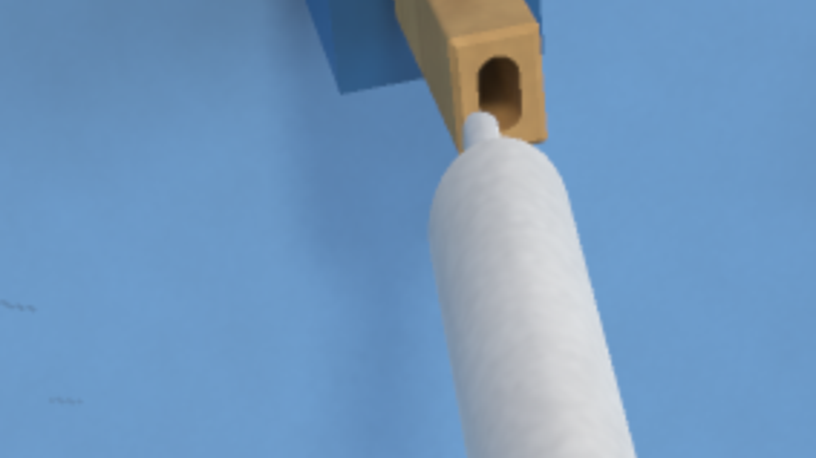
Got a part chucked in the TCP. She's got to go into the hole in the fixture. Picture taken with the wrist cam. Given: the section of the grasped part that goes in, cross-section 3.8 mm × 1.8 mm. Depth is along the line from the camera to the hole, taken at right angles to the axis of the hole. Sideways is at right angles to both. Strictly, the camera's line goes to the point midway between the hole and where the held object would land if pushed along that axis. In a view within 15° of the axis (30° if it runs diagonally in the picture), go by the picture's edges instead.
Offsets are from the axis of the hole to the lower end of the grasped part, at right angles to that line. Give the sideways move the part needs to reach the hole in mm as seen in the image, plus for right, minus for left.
+1.9 mm
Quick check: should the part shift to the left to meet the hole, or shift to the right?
It should shift to the right.
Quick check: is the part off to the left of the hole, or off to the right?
It's off to the left.
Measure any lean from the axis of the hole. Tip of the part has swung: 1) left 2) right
2
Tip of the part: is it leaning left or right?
Right.
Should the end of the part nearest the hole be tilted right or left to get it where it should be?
left
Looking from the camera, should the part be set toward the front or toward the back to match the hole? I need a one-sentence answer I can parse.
It should be set toward the back.
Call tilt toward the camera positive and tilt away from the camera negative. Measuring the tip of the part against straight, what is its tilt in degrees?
+5°
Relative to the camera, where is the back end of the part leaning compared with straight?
Away from the camera
